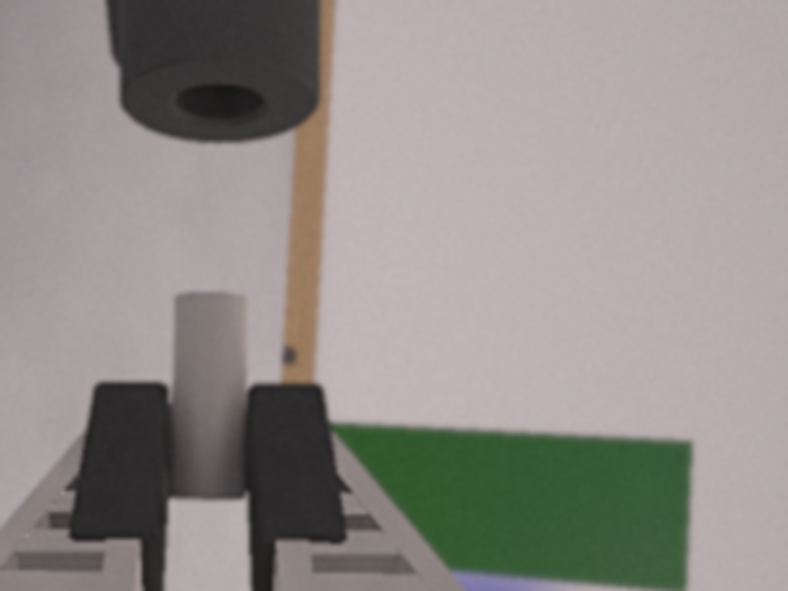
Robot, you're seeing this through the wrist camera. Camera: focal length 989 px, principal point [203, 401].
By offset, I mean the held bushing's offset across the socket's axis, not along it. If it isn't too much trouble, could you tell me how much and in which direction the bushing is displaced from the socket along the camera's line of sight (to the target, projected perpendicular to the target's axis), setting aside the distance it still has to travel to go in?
3.3 mm toward the camera
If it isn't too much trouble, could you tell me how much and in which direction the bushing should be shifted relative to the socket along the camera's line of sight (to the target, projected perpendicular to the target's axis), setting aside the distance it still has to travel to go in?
3.3 mm away from the camera
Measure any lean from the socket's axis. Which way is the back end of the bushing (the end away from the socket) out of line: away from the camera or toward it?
Away from the camera
